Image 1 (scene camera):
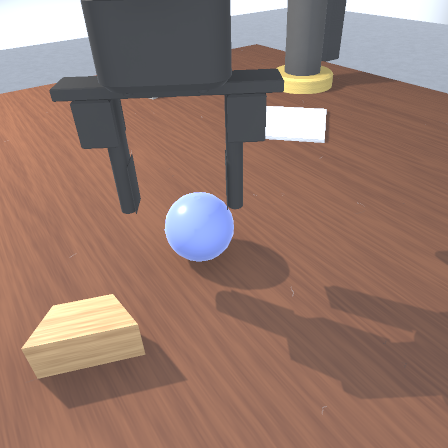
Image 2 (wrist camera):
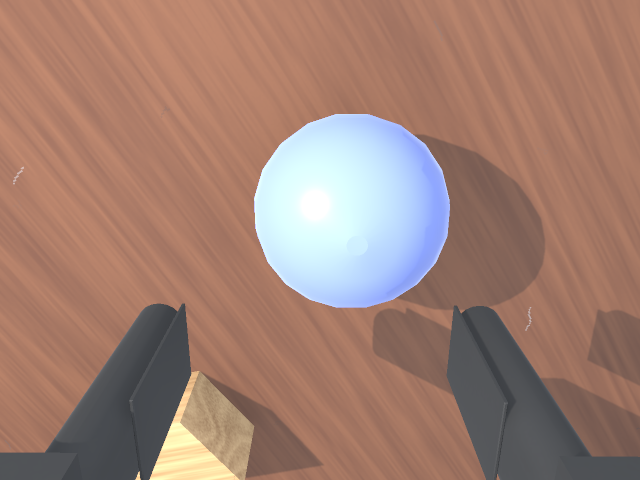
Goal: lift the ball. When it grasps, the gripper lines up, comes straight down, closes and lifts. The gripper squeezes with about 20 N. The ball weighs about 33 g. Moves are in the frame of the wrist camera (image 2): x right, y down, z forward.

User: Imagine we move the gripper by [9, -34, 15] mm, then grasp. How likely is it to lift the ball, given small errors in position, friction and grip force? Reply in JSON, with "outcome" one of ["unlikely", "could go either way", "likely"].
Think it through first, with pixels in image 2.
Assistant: Open fingertips: [242, 180] and [471, 181]
Their height above the table: 28 mm
Way in: clear.
The fingers overlap it by 19 mm from their tips.
Width at the pads: 45 mm
Once gripped, the pads press on it about 10° from head-on.
Weight: about 33 g
Center of mass: [351, 211], 9 mm horizontally from the middle of where it's gripped
The pads can hold that.
Answer: {"outcome": "likely"}

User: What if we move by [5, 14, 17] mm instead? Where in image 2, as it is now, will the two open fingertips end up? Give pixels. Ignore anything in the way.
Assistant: [226, 384] and [452, 386]

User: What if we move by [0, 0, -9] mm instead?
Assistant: [176, 348] and [461, 350]
